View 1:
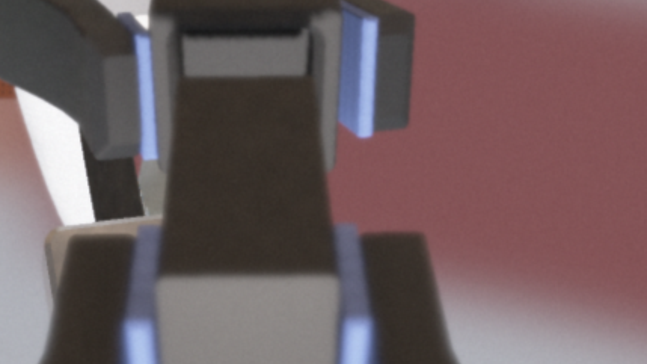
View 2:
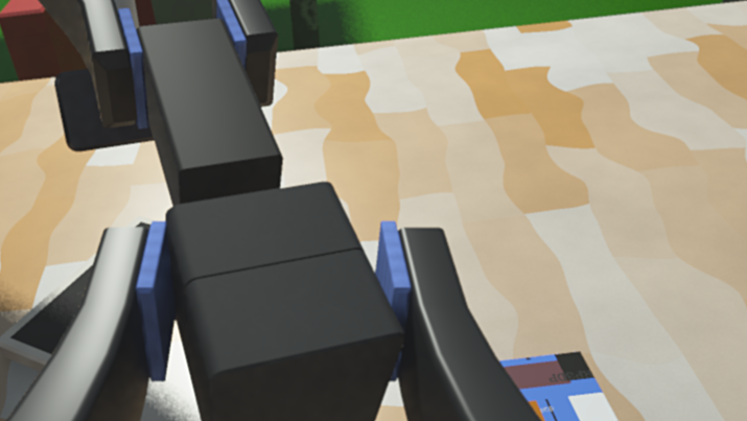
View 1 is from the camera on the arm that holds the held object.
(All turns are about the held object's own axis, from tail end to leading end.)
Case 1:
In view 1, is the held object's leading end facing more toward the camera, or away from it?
away
